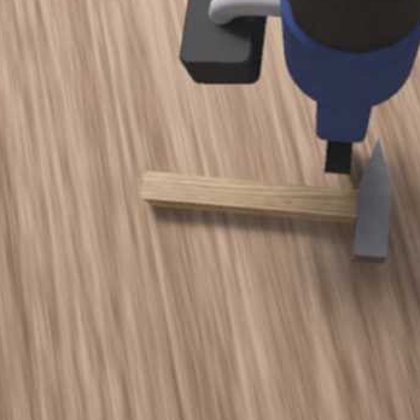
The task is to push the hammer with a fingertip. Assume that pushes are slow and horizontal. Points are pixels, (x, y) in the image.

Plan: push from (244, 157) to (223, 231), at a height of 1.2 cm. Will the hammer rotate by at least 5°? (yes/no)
yes
